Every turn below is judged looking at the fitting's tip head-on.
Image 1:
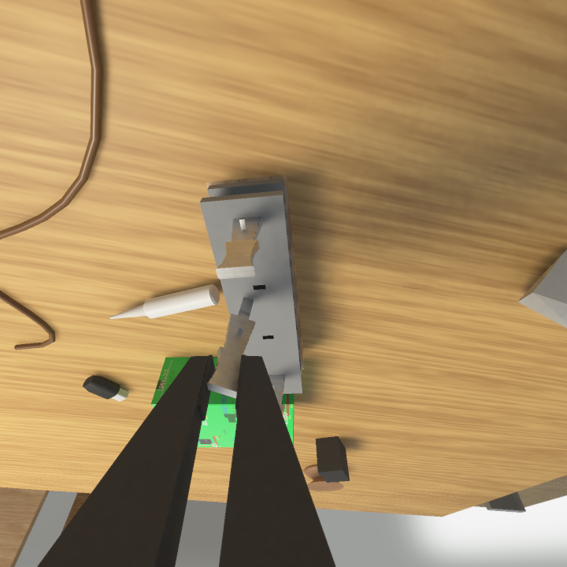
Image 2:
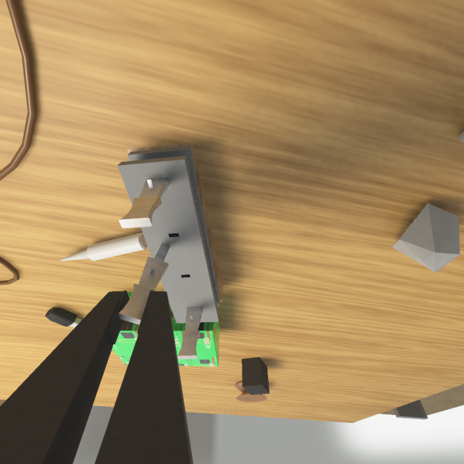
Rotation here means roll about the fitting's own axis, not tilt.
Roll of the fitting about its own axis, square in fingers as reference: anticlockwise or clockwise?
anticlockwise
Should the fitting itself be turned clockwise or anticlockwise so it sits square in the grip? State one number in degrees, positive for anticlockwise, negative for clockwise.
-21
